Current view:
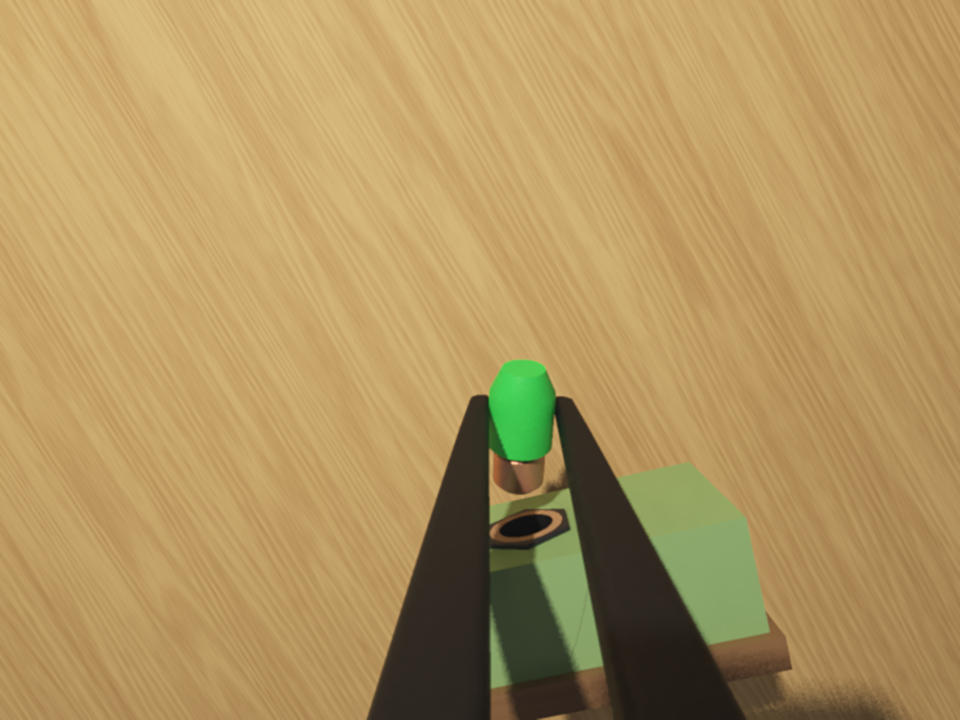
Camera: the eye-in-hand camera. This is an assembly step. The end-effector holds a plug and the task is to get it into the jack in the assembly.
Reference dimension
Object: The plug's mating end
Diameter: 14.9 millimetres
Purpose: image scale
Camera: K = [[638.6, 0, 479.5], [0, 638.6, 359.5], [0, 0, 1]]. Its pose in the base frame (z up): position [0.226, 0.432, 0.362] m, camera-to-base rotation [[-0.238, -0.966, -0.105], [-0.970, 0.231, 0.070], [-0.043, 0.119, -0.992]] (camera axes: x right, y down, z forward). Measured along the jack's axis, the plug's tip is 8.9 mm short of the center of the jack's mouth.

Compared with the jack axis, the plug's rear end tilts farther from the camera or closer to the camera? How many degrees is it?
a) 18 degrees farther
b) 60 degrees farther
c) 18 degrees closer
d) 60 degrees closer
c
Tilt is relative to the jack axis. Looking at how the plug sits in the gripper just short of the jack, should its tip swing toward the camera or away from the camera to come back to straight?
Its tip should swing 18° toward the camera.
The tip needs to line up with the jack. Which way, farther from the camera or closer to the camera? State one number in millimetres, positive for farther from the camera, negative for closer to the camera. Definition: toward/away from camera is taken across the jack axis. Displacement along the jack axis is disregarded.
-10
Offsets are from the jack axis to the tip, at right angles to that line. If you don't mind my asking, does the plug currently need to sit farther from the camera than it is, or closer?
closer
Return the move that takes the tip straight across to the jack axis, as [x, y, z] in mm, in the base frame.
[0.0, 0.0, 9.7]
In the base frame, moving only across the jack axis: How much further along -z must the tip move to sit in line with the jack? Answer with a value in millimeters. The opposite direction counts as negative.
-10
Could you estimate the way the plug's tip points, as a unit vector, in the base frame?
[-0.92, 0.26, -0.29]
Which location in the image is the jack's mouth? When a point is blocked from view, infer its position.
(525, 525)
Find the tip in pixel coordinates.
(517, 484)
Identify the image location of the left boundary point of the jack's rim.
(499, 531)
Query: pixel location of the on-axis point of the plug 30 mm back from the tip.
(522, 392)
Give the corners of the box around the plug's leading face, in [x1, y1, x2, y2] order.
[500, 474, 535, 494]
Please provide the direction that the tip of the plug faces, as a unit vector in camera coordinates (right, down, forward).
[-0.02, 0.92, 0.40]
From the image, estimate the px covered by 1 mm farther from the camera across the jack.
1.3
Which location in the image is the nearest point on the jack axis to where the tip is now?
(518, 495)
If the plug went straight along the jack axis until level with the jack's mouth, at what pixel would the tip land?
(524, 513)
